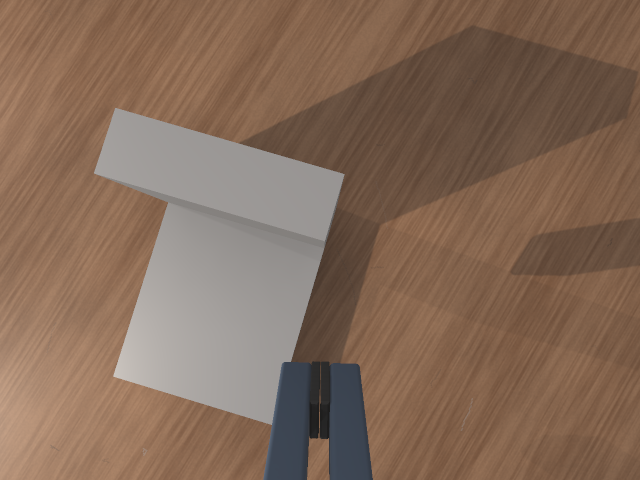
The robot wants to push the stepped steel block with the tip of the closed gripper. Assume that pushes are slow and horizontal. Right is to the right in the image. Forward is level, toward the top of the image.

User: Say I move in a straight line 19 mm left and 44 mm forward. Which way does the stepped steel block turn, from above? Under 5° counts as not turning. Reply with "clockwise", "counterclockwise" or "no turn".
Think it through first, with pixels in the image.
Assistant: The push goes from (320, 377) to (248, 204).
In the image, it goes mostly up.
The center of mass is at (233, 249). Projected to the push's height, it's at (213, 246).
The push's line passes right of the center of mass.
Pushing up, right of the center of mass, turns it counterclockwise.
Answer: counterclockwise

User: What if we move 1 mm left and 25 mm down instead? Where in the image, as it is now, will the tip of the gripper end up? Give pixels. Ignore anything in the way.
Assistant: (316, 355)
